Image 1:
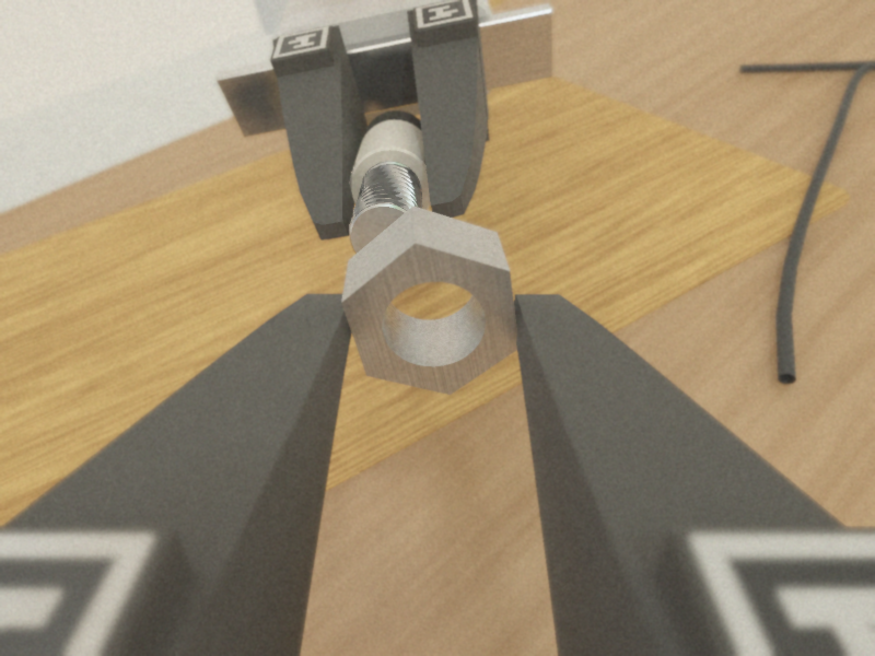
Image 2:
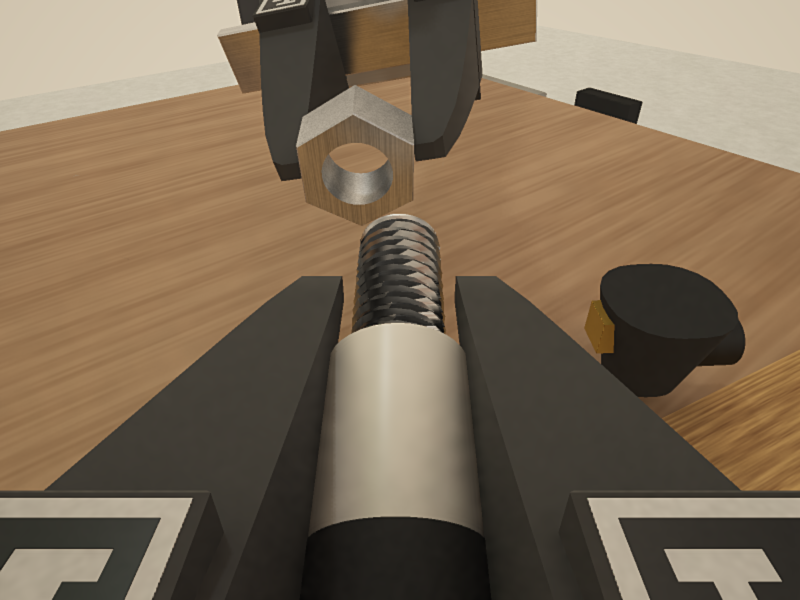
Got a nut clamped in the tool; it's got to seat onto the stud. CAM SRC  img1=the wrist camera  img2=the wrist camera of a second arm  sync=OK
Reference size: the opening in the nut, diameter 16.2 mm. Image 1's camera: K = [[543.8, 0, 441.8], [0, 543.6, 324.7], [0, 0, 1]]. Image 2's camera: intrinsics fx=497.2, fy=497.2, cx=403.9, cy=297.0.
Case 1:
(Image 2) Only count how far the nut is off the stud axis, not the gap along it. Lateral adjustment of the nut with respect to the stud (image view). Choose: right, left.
Right
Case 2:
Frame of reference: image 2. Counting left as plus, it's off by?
9.7 mm
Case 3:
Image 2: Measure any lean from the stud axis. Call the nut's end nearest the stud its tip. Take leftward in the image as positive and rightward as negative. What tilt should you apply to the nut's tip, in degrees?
2°
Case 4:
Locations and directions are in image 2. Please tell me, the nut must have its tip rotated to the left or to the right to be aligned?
To the left.
